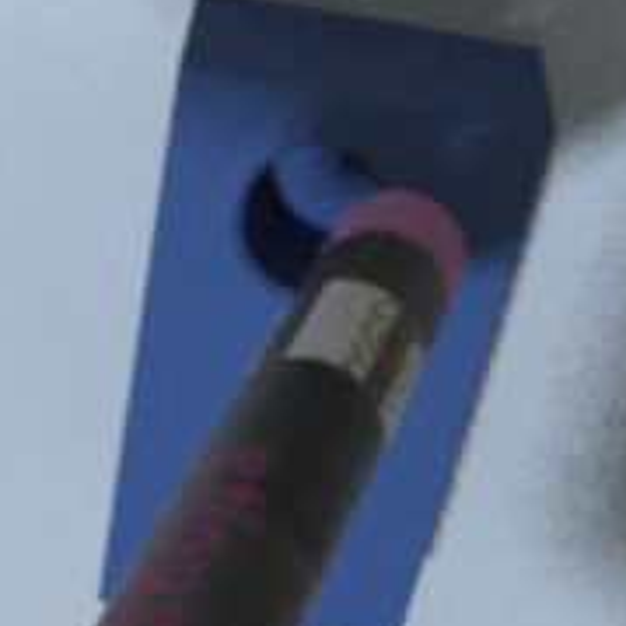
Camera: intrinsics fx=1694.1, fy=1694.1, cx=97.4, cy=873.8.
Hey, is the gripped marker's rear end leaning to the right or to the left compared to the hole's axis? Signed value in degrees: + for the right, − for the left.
-13
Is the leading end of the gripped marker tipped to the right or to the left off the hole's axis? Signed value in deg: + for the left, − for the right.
-13
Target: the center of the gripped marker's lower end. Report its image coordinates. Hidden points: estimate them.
(398, 255)
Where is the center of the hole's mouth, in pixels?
(315, 225)
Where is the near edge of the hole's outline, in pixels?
(316, 149)
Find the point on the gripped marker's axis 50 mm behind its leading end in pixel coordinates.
(291, 456)
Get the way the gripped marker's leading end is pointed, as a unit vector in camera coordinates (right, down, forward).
[0.34, -0.66, 0.68]
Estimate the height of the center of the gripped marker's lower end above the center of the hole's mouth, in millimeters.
7.9 mm
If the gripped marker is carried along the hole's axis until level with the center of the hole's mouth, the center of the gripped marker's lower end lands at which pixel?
(398, 228)
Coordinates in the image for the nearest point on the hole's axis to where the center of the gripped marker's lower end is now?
(313, 252)
